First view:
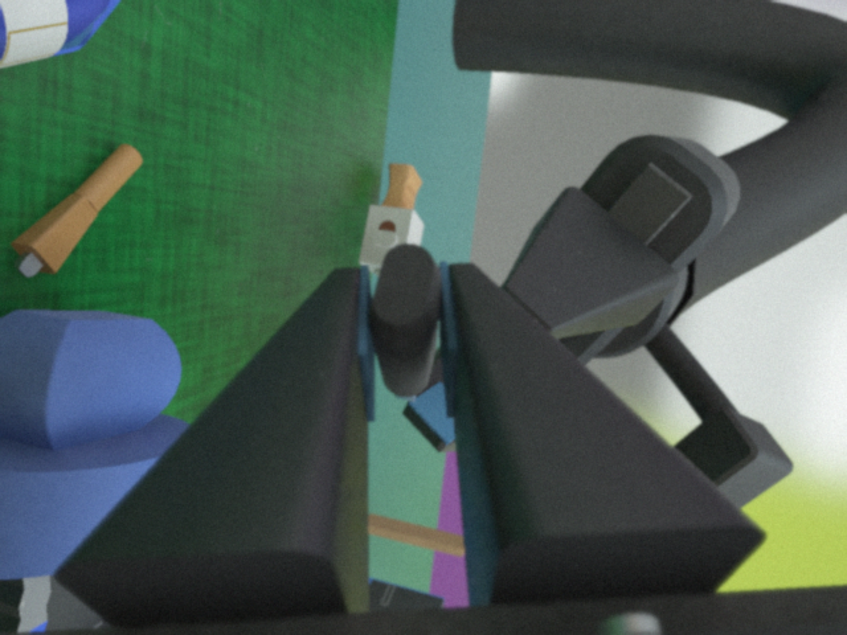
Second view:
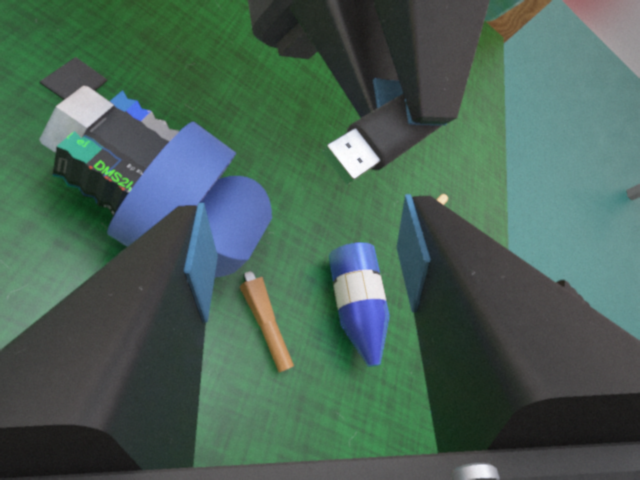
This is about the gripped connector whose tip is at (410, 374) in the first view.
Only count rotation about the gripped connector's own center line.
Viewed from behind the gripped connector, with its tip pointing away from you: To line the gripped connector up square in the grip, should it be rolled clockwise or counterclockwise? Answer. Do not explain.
Counterclockwise
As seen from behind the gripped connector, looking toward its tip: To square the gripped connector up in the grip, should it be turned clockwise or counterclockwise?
Counterclockwise
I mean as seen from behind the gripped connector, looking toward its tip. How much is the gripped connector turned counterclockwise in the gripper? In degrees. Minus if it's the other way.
-16
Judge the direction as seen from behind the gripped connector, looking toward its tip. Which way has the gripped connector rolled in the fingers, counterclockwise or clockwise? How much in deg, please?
Clockwise, 16 deg
